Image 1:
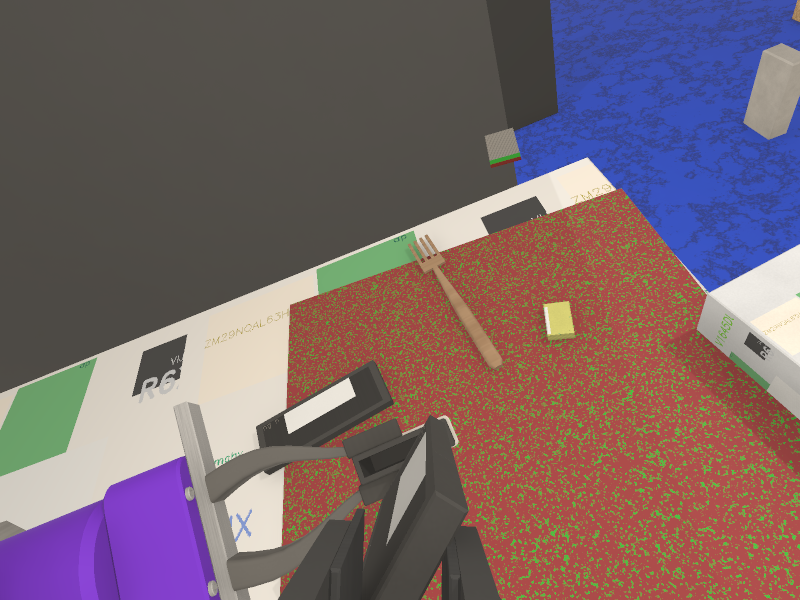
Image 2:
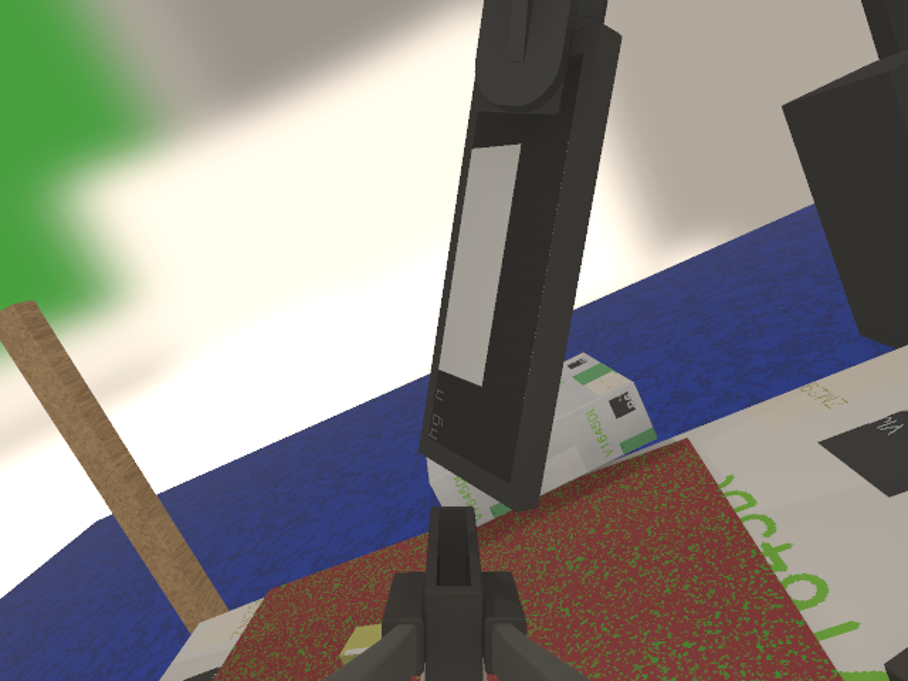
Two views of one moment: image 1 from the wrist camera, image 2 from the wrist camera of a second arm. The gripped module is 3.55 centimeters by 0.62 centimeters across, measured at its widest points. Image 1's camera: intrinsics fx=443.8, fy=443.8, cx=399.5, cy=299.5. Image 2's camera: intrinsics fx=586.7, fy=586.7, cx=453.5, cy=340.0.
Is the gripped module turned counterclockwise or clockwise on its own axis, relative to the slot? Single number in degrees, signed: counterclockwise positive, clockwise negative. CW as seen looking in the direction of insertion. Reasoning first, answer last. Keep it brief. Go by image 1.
Across its tip, its midline runs from (407, 457) to (419, 465)
Matched to the slot, that would run from (410, 454) to (416, 468)
So it's rolled about 37° counterclockwise
So: 37
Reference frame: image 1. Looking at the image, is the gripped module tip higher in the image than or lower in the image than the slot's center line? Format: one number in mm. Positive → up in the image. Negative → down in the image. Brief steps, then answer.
Tip at (413, 461), slot at (403, 451)
Gap along the axis ≈ 13.3 mm
Pushed straight in, it lands at (416, 458)
Its miss has a component of 7.3 px down in the image
Scale that way ≈ 2.67 px/mm
Offset = 7.3 / 2.67 = 2.7 mm
So: -2.7
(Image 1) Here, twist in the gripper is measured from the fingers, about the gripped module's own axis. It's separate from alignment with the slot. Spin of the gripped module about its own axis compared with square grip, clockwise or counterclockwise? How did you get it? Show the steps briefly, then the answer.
Across its tip, its midline runs from (407, 457) to (419, 465)
Square in the fingers, that would run from (406, 461) to (420, 461)
So it's rolled about 28° clockwise
So: clockwise
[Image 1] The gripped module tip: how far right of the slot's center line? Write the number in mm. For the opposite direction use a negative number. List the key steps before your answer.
Tip at (413, 461), slot at (403, 451)
Gap along the axis ≈ 13.3 mm
Pushed straight in, it lands at (416, 458)
Its miss has a component of 13.1 px right
Scale that way ≈ 2.51 px/mm
Offset = 13.1 / 2.51 = 5.2 mm
So: 5.2
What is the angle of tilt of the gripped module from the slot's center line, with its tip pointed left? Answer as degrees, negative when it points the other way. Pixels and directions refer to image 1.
3
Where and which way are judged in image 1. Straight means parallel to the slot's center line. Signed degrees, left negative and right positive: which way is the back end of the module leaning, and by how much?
+3°
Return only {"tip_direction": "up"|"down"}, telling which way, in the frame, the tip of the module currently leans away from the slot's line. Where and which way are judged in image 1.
{"tip_direction": "up"}
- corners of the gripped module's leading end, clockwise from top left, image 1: (430, 416), (442, 423), (395, 507), (383, 500)
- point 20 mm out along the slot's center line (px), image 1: (397, 454)
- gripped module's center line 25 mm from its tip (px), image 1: (411, 480)
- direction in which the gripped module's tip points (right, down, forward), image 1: [0.06, 0.13, 0.99]
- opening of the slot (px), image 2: (453, 542)
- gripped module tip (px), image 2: (472, 478)
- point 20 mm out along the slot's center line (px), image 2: (452, 455)
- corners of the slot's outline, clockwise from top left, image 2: (439, 509), (465, 509), (471, 585), (436, 586)
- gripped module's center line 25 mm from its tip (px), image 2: (490, 371)
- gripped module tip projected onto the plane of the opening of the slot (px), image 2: (472, 534)
